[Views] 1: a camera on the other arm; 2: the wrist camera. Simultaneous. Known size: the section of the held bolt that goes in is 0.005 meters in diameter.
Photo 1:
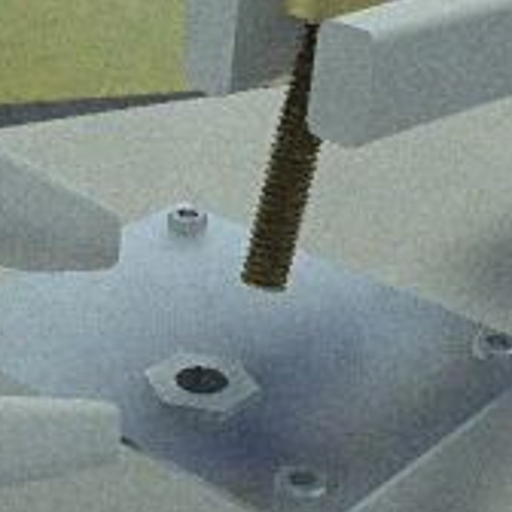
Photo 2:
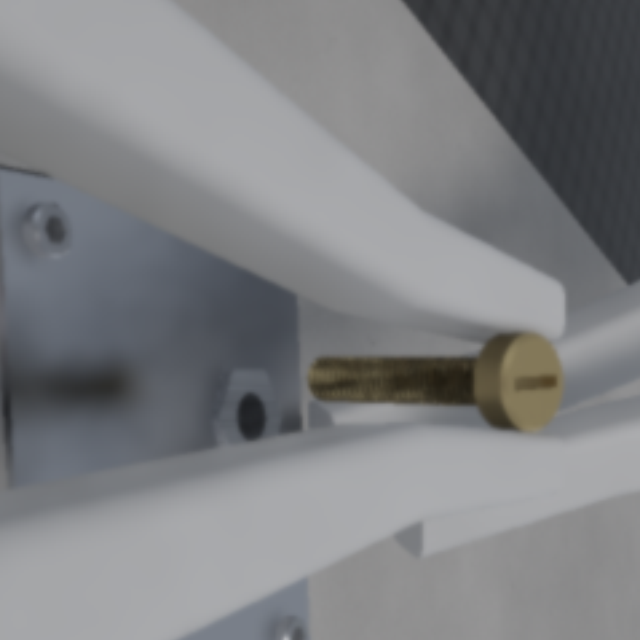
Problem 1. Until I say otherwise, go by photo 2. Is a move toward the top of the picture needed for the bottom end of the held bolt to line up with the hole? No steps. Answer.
No

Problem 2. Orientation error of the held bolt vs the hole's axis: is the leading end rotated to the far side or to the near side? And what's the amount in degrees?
Far side, 15.8 degrees

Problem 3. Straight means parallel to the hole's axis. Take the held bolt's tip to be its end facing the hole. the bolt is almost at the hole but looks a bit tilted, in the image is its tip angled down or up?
its tip is angled up.

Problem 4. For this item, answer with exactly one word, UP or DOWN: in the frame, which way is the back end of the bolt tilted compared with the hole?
DOWN

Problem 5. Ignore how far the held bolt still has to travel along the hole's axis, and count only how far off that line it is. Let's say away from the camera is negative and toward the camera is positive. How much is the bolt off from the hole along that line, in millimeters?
+3.1 mm
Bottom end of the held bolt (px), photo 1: (262, 285)
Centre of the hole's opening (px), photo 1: (201, 380)
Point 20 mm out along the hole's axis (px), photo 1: (218, 203)
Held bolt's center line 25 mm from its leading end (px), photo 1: (324, 31)
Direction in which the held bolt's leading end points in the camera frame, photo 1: [-0.20, 0.92, 0.33]
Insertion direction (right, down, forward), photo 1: [-0.05, 0.83, 0.55]
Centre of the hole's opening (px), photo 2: (251, 417)
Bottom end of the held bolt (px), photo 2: (323, 379)
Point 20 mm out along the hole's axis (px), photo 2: (407, 414)
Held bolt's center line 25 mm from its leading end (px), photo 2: (498, 381)
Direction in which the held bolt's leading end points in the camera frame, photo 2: [-0.79, -0.06, 0.61]
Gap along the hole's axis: 11.6 mm
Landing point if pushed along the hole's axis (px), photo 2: (233, 382)
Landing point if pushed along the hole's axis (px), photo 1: (250, 383)

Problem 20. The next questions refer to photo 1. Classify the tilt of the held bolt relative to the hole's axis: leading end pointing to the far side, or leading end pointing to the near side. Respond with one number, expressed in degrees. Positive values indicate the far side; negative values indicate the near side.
-14.3

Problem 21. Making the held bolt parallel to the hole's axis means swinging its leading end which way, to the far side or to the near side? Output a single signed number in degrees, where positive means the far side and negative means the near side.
14.3
